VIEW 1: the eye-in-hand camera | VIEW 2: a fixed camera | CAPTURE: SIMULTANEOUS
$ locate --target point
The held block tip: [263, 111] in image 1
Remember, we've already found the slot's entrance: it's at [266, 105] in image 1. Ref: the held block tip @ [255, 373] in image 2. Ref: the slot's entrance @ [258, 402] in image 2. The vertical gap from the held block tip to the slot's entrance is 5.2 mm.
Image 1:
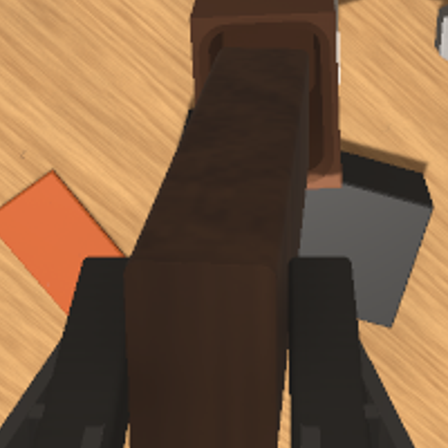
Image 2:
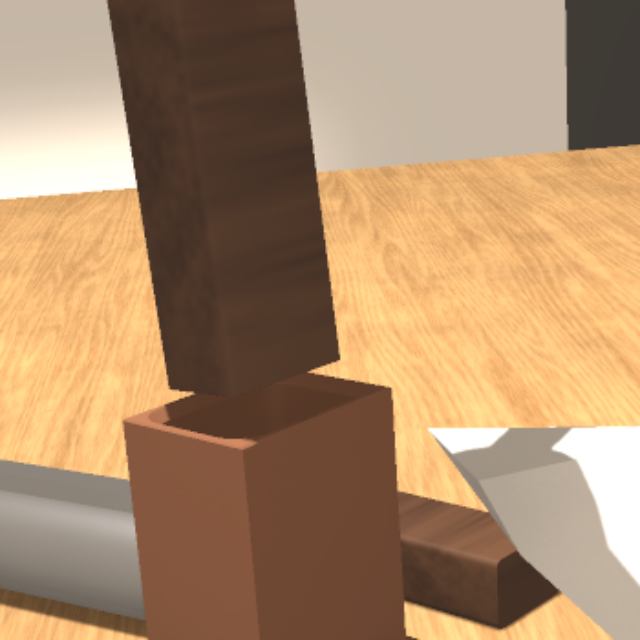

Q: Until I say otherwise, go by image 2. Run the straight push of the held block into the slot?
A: Not yet. Swing the held block's tail end 3 degrees right and 3 degrees toward the camera, pivoting on its tip. Roll it 3 degrees counterclockwise, as seen from its tail end. Then push it straight in.

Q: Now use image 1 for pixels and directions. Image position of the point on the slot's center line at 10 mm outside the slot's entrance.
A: [266, 122]

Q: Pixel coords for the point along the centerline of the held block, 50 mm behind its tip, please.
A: [236, 223]

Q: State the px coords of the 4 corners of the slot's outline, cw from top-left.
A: [207, 34], [319, 29], [325, 174], [215, 178]

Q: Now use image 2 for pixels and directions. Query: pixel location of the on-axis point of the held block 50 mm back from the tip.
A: [215, 93]

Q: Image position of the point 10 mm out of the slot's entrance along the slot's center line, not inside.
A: [253, 349]

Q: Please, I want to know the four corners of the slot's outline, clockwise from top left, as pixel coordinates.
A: [149, 416], [272, 371], [365, 388], [242, 438]

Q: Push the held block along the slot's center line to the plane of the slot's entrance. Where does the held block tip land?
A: [257, 401]

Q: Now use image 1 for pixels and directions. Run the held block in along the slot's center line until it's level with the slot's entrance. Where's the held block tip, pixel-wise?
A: [263, 102]

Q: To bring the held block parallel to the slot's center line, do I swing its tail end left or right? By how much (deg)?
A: right, 4 degrees
